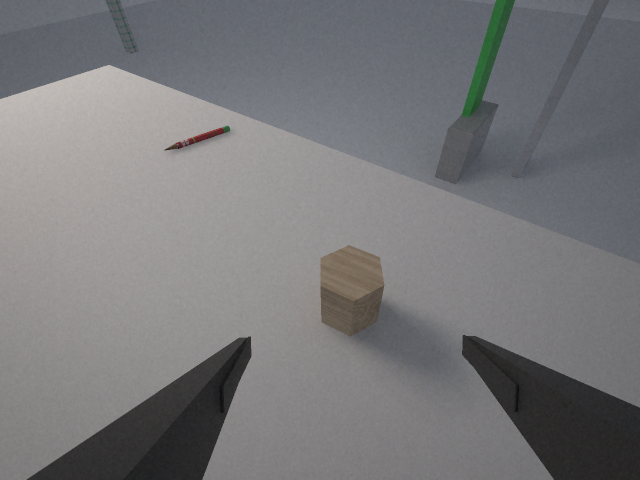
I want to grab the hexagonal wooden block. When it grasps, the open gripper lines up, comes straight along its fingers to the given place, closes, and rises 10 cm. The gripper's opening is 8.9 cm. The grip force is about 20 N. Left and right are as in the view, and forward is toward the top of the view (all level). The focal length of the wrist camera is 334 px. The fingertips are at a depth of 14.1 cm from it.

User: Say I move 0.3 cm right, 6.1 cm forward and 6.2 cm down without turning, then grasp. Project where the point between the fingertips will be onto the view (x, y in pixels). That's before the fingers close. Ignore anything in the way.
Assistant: (348, 303)

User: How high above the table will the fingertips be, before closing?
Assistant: 1.8 cm

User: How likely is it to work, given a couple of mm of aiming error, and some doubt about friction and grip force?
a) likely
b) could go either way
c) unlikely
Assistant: a

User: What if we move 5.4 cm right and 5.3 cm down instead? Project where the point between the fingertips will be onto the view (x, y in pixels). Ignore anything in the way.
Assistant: (451, 390)

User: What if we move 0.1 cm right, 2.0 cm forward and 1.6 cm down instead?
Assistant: (354, 323)

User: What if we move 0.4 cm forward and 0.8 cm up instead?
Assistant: (356, 326)

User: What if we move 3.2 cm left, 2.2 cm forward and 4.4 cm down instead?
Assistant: (291, 345)
